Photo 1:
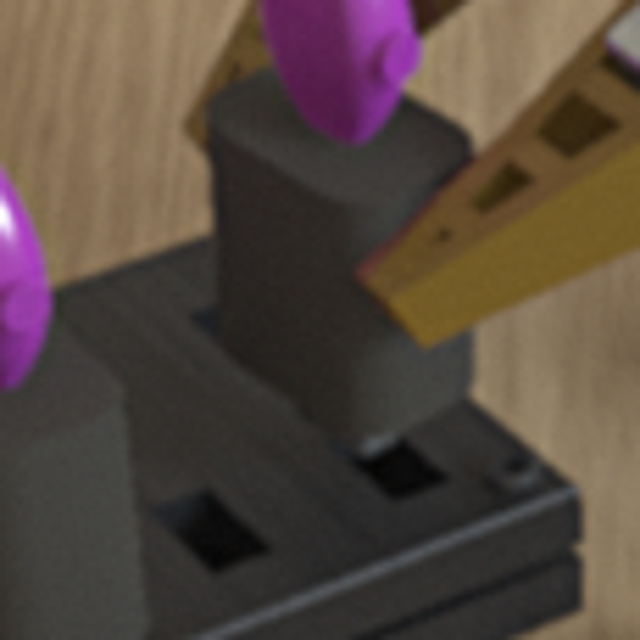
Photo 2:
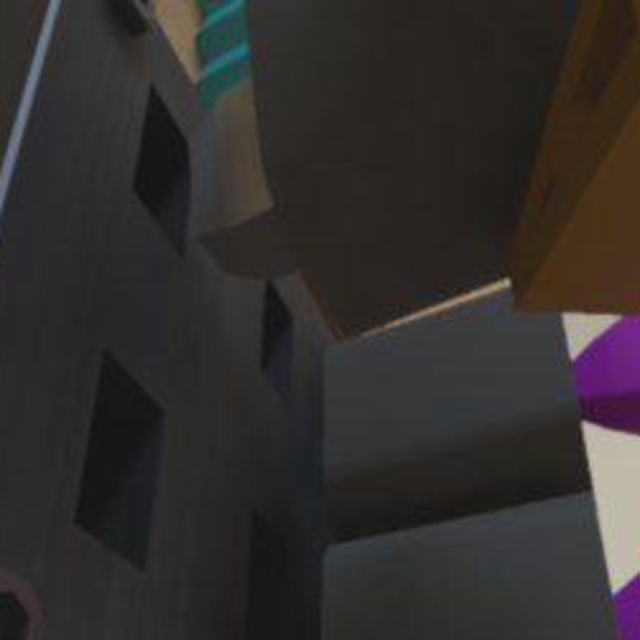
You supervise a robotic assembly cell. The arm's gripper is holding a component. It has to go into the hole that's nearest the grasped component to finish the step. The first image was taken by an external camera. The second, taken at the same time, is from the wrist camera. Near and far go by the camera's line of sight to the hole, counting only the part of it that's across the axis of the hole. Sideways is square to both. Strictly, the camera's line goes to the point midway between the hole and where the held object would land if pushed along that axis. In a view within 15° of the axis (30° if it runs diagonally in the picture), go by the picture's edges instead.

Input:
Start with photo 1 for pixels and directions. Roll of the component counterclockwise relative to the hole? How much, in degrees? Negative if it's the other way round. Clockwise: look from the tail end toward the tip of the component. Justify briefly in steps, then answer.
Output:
Across its tip, its midline runs from (331, 437) to (367, 417)
Matched to the hole, that would run from (329, 435) to (369, 419)
So it's rolled about 10° counterclockwise
Answer: 10

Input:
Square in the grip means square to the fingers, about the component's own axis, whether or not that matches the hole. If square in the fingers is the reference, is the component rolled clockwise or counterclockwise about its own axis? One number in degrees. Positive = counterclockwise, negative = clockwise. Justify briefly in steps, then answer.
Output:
Across its tip, its midline runs from (331, 437) to (367, 417)
Square in the fingers, that would run from (329, 435) to (369, 419)
So it's rolled about 10° counterclockwise
Answer: 10

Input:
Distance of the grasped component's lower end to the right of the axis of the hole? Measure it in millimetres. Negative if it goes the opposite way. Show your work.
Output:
Tip at (349, 427), hole at (388, 460)
Gap along the axis ≈ 3.1 mm
Pushed straight in, it lands at (351, 451)
Its miss has a component of 37.1 px left
Scale that way ≈ 9.17 px/mm
Offset = 37.1 / 9.17 = 4.0 mm
Answer: -4.0

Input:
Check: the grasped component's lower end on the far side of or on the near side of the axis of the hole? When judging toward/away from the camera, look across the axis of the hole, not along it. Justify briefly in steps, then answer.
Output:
Photo 1: tip at (349, 427), hole at (388, 460)
Photo 2: tip at (207, 209), hole at (166, 170)
Let g be the gap along the axis, d the offset away from photo 1's camera, and s the offset to the right in photo 1
s ≈ -4.0 mm
In photo 1 it looks 3.8 mm out along the axis: 0.83 g + 0.56 d = 3.8
In photo 2 it looks 1.9 mm out along the axis: 0.92 g - 0.38 d + 0.01 s = 1.9
Solving: g = 3.0 mm, d = 2.3 mm
Answer: Far side

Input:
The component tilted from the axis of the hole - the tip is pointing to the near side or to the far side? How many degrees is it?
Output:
2 degrees to the far side

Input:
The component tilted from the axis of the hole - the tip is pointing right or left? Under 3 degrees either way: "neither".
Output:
neither
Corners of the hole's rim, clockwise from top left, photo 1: (325, 441), (383, 418), (453, 480), (394, 504)
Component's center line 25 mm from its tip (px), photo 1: (342, 232)
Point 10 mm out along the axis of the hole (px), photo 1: (384, 383)
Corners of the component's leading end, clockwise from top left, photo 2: (188, 142), (218, 185), (226, 274), (195, 236)
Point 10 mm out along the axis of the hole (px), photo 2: (267, 118)
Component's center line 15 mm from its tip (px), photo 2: (372, 125)
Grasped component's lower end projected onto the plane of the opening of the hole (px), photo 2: (177, 223)
